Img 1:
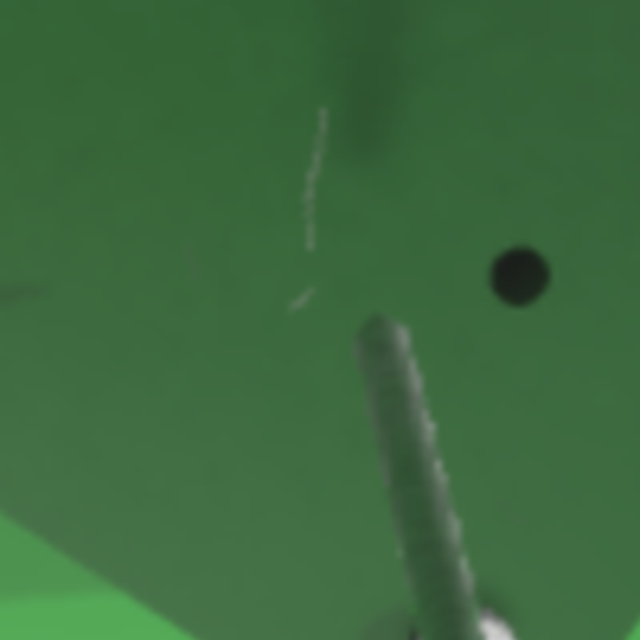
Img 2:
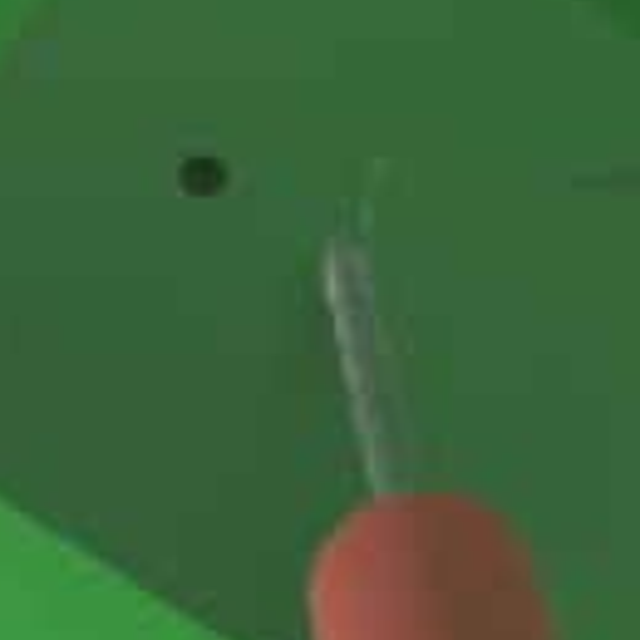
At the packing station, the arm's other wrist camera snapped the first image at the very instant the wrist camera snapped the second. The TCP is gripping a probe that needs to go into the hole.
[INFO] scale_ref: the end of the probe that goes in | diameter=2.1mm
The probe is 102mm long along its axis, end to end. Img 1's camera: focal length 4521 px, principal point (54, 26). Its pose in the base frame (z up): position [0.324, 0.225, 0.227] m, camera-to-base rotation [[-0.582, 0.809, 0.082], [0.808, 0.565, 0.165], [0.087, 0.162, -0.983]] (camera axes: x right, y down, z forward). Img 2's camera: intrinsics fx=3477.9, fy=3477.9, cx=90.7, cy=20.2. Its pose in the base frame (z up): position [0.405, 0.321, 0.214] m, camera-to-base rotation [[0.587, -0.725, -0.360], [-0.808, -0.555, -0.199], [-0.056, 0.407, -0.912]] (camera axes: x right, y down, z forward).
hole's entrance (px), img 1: (519, 276)
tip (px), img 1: (374, 315)
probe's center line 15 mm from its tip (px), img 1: (410, 461)
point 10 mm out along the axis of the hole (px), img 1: (568, 333)
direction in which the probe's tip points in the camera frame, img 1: [-0.02, -0.29, 0.96]
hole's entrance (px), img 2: (203, 176)
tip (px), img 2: (337, 238)
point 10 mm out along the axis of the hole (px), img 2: (198, 266)
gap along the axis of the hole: 6 mm
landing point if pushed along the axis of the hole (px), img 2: (336, 181)
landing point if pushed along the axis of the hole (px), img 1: (349, 279)
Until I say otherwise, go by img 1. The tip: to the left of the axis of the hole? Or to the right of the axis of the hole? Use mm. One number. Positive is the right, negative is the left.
-7
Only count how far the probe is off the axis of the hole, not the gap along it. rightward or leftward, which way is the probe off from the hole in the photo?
leftward
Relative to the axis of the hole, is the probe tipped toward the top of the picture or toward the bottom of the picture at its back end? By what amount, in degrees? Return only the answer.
7 deg down
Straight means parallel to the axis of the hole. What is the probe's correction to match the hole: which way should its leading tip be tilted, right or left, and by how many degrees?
Left, 4 degrees
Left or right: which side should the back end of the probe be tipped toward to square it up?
Right
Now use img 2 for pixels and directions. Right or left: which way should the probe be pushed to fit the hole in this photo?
It should be pushed to the left.
